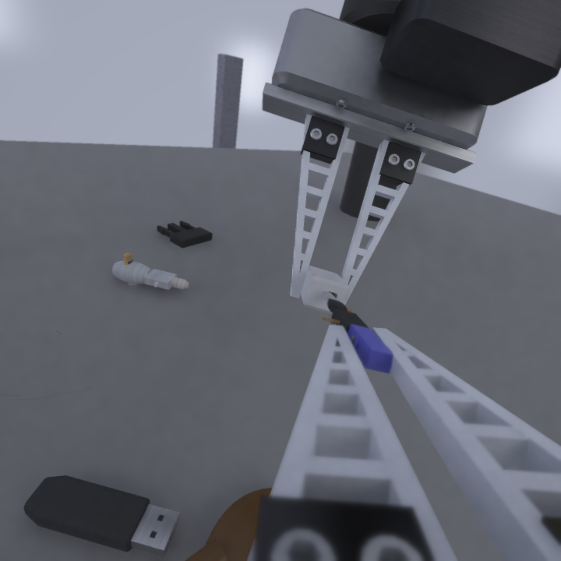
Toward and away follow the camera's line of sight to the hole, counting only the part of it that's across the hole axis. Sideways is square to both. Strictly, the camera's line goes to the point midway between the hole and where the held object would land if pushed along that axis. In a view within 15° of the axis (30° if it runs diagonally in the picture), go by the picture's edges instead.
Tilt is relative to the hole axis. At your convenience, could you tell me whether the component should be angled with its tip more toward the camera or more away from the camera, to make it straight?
Away
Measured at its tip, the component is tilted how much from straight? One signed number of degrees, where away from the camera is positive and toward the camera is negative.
-3.0°
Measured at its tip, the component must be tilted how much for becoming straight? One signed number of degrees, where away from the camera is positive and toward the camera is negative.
+3.0°
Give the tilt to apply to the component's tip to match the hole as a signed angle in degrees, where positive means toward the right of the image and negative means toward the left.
+2.6°
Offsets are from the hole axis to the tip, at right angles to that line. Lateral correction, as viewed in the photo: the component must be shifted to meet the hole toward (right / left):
Right
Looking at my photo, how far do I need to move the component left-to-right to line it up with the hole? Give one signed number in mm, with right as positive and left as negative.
+1.7 mm
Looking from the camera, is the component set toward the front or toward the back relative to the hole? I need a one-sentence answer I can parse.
It is set toward the front.
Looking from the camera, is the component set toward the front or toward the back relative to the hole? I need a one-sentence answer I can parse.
It is set toward the front.
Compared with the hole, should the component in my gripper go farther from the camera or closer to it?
It should go farther from the camera.
